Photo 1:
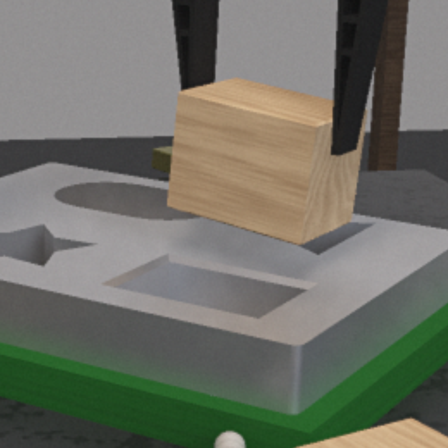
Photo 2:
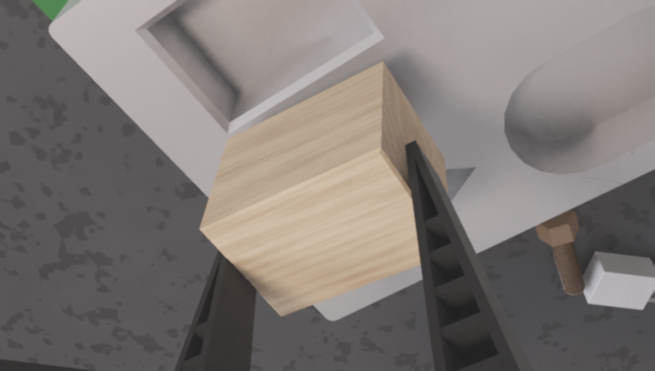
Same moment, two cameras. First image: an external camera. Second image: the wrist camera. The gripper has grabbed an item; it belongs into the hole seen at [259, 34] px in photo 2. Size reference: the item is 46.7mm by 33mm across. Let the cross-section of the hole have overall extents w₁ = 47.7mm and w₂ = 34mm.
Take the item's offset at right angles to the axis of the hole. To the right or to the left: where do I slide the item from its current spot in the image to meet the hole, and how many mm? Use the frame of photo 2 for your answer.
To the left, 21.6 mm

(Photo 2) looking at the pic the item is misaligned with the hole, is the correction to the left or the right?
to the left

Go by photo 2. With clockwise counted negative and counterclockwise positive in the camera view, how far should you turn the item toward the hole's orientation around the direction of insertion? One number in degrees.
+3°

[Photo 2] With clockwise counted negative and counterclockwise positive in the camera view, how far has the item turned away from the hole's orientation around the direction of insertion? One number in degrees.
-3°

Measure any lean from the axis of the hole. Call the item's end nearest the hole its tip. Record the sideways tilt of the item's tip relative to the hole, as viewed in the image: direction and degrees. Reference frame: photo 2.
Right, 4°

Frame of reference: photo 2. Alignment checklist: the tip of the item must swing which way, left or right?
left

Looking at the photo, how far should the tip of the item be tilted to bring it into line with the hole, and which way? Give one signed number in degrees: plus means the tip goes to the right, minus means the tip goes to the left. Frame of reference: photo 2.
-4°

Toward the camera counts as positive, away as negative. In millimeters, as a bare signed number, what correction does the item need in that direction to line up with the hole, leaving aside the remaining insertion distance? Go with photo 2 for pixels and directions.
24.2

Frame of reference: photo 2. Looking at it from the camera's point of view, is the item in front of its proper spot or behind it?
behind

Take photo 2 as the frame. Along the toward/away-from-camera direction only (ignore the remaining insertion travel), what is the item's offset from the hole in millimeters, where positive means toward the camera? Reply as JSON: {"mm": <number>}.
{"mm": -24.2}

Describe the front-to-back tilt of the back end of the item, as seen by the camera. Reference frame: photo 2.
Leaning away from the camera

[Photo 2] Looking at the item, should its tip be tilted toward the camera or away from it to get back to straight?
away

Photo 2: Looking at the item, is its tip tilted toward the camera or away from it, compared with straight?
toward
